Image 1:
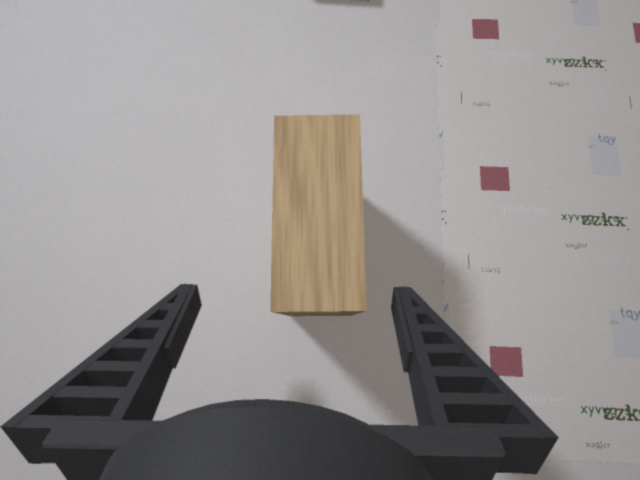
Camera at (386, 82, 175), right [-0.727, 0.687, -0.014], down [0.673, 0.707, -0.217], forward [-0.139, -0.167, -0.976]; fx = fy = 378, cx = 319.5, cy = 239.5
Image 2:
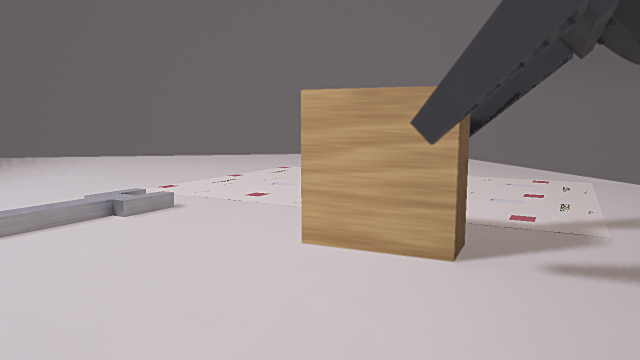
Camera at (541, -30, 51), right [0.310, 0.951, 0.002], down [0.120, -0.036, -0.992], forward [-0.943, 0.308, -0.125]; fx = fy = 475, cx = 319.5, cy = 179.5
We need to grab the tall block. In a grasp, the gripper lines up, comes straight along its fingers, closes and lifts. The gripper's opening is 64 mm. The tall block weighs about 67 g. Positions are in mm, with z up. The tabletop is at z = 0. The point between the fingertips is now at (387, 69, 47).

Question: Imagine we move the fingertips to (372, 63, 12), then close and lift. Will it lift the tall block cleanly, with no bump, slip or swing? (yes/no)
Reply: yes
